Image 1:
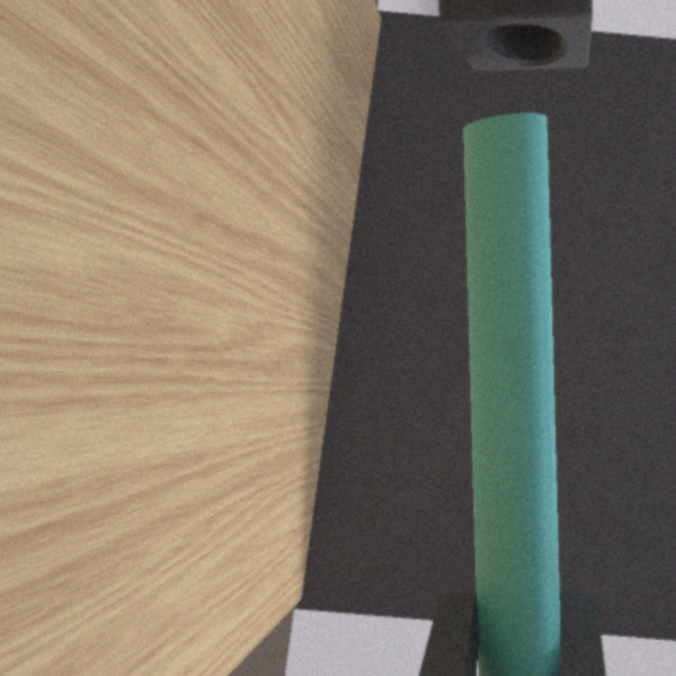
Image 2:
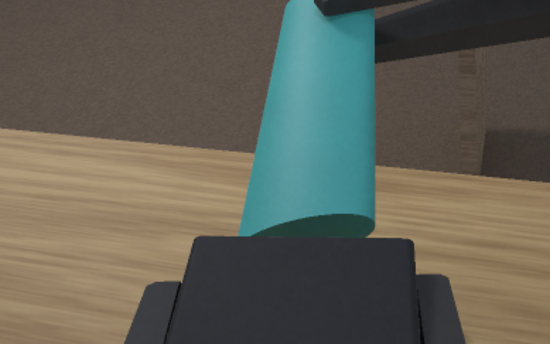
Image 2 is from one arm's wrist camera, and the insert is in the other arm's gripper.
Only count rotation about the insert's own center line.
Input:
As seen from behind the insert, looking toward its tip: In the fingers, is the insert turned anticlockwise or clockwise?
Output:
Clockwise

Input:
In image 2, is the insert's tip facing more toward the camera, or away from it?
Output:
Toward

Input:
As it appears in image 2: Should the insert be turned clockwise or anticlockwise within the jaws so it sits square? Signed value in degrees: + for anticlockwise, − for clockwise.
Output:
-19
